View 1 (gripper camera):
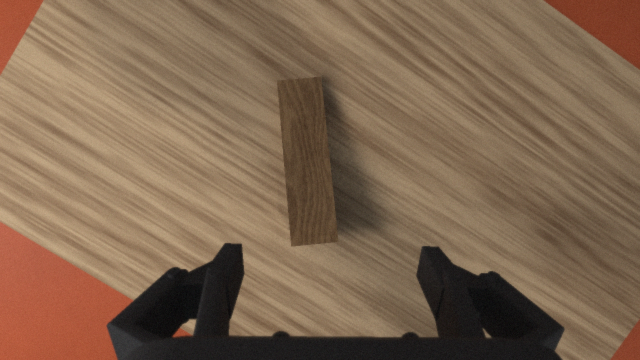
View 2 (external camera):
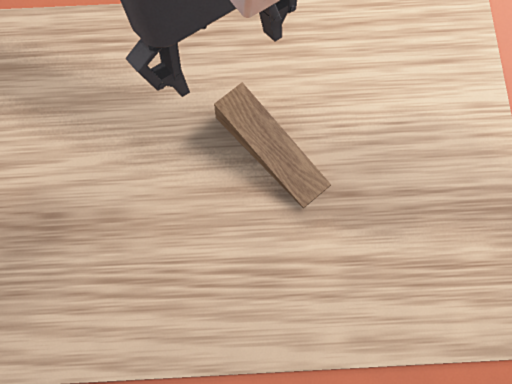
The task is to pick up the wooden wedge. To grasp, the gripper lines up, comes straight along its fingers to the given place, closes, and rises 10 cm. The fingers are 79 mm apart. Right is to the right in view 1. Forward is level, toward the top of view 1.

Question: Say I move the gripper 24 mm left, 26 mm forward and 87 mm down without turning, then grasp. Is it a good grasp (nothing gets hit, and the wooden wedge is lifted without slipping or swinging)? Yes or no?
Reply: Yes
